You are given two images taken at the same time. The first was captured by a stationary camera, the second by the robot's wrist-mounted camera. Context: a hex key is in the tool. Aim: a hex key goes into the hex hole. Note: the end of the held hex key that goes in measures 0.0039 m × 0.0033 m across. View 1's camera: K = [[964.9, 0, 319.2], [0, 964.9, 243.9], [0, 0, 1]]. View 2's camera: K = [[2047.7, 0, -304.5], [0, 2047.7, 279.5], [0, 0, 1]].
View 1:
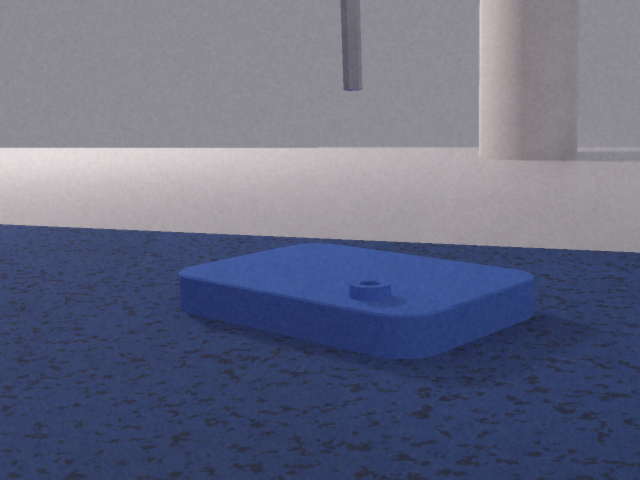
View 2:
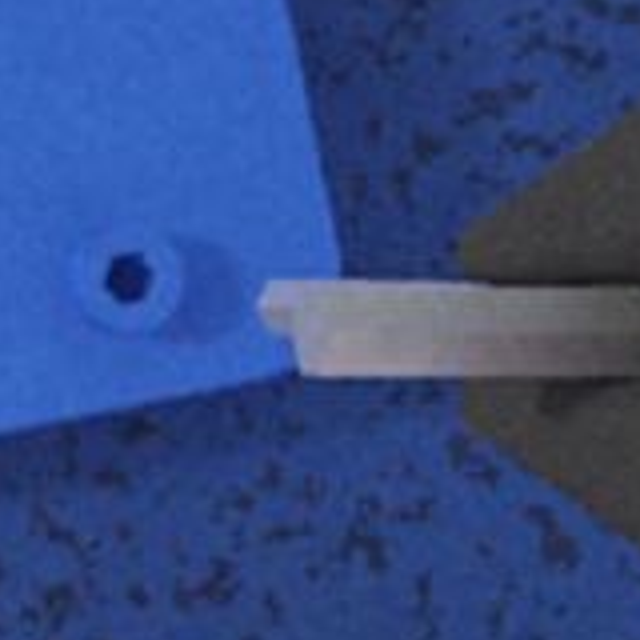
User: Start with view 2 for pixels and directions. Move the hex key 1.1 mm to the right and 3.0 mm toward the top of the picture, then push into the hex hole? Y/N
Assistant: No. Swing the hex key's back end 2 degrees toward the top of the picture, pivoting on its leading end. Twist it 11 degrees anticlockwise, as seen from its back end. Then make that move, and push it straight in.
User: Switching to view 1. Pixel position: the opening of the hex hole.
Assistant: (369, 283)
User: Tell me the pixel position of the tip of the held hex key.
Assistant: (352, 90)
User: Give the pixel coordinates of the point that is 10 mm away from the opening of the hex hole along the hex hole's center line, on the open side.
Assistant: (369, 236)
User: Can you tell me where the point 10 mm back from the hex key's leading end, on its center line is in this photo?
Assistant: (351, 39)
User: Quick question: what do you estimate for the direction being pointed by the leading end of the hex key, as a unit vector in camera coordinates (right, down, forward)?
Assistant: [0.04, 0.97, 0.22]
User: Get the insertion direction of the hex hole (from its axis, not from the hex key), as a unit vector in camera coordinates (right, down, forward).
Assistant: [0.02, 0.98, 0.18]
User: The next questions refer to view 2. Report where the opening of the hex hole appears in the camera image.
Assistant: (131, 278)
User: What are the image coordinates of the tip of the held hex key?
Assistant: (284, 306)
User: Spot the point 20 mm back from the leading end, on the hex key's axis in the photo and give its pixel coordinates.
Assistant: (422, 314)
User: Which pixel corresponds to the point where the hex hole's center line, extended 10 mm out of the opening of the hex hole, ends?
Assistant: (165, 274)
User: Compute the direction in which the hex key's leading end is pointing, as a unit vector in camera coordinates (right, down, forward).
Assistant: [-0.08, -0.01, 1.00]
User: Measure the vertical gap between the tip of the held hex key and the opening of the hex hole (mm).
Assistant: 40.0 mm
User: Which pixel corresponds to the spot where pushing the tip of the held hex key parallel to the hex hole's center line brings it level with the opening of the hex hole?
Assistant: (118, 315)
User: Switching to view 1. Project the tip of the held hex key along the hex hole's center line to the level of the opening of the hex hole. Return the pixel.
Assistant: (355, 284)
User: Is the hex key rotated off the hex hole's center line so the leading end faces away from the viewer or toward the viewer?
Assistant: Away
